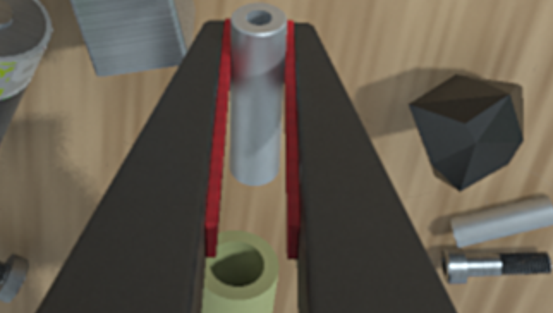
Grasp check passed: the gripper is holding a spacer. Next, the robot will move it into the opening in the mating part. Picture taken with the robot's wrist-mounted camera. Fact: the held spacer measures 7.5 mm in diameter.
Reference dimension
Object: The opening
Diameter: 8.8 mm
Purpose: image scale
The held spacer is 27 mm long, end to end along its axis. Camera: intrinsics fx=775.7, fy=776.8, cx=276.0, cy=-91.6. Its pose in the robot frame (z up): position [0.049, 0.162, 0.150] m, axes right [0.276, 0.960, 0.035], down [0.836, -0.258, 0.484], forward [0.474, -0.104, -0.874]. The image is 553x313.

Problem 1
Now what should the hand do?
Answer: Swing the spacer's rear end 3.8° right and 3.7° to the far side, pivoting on its tip. Shift the spacer 1 mm left and 1 mm to the near side. Then push it straight in.

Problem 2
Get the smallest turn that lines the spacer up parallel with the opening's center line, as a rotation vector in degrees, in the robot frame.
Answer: [-1, -3, -4]

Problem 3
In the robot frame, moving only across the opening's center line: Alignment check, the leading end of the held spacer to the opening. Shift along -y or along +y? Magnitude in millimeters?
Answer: 1 mm -y

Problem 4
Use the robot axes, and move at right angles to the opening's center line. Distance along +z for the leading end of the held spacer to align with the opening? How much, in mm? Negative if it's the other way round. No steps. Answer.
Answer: 1
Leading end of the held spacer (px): [254, 166]
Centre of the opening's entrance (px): [236, 263]
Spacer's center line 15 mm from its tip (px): [257, 87]
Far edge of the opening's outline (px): [239, 241]
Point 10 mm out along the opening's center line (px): [242, 216]
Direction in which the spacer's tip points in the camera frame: [-0.04, 0.89, 0.46]
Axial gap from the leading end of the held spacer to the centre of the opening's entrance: 19 mm
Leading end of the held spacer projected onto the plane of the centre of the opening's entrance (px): [242, 259]
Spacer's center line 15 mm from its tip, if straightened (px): [264, 84]
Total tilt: 5.3°
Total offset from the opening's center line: 1 mm
